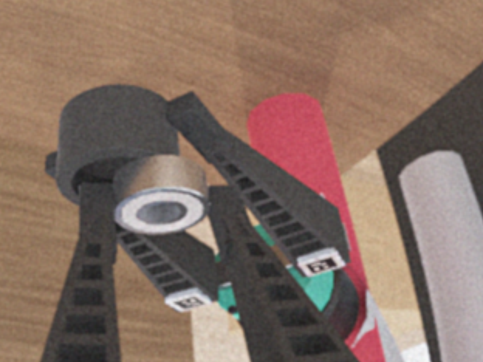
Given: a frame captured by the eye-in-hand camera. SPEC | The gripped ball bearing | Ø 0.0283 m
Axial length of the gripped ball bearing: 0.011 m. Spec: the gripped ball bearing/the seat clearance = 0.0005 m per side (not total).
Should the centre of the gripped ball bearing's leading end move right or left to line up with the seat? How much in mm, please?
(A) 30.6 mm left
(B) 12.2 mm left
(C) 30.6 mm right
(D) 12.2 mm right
B
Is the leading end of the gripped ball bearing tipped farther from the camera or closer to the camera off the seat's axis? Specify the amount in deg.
0 degrees
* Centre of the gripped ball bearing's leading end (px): (159, 181)
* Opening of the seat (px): (119, 184)
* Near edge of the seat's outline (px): (116, 157)
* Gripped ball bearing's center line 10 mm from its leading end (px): (162, 211)
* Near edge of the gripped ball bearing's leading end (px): (159, 155)
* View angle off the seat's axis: 59 degrees
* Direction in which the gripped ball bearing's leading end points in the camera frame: [-0.03, -0.79, 0.61]
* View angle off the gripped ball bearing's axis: 58 degrees
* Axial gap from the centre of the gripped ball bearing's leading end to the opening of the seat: 0.3 mm
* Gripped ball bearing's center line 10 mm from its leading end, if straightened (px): (161, 211)
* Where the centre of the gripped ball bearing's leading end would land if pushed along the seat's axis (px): (159, 181)
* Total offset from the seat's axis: 12.2 mm
